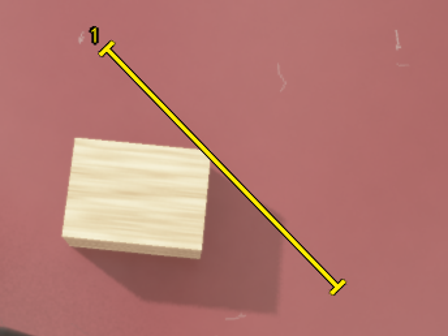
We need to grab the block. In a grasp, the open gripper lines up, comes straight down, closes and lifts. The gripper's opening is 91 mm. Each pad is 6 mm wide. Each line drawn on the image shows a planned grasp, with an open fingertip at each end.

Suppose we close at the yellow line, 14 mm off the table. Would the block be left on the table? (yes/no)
yes
